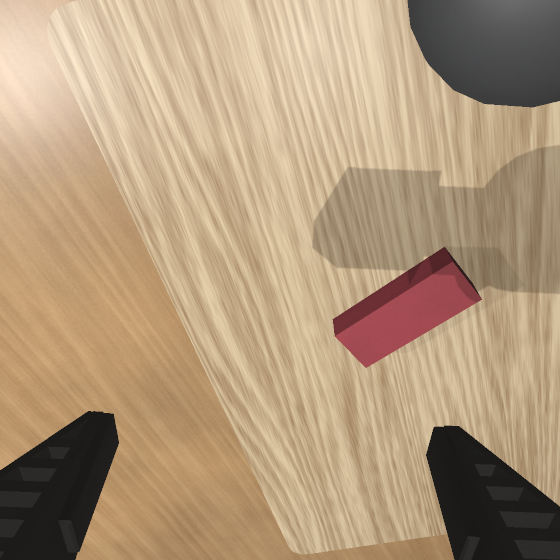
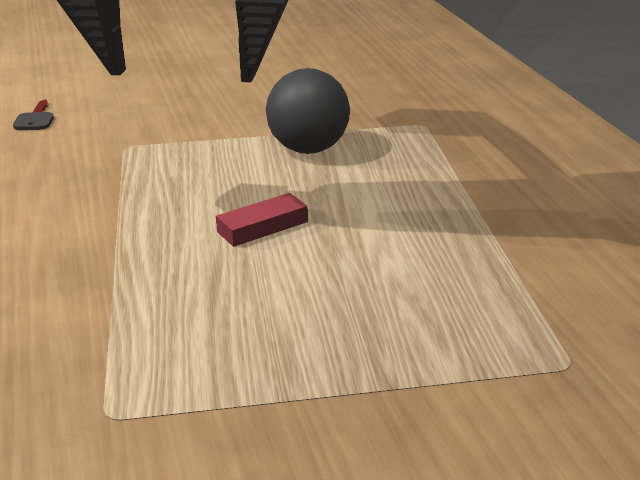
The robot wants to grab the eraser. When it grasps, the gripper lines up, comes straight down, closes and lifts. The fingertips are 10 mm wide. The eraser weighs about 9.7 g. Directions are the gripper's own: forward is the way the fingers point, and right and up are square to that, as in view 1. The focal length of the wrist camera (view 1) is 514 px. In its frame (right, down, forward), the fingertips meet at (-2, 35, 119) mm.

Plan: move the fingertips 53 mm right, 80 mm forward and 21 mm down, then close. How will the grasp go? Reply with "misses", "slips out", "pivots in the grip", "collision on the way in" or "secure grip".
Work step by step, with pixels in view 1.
Open fingertips: (323, 311) and (509, 319)
Their height above the table: 6 mm
Way in: clear.
The fingers overlap it by 5 mm from their tips.
Width at the pads: 34 mm
Once gripped, the pads press on it about 5° from head-on.
Weight: about 9.7 g
Center of mass: (403, 309), 3 mm horizontally from the middle of where it's gripped
The pads can hold that.
Answer: secure grip
